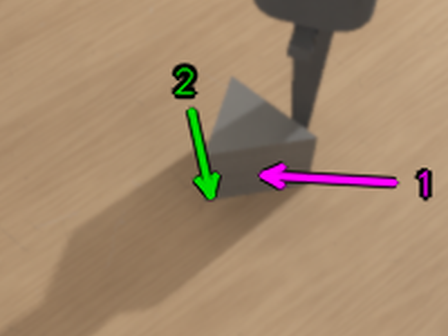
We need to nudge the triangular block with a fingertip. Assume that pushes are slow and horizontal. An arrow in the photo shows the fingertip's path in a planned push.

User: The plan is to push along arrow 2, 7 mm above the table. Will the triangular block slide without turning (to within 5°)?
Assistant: No.
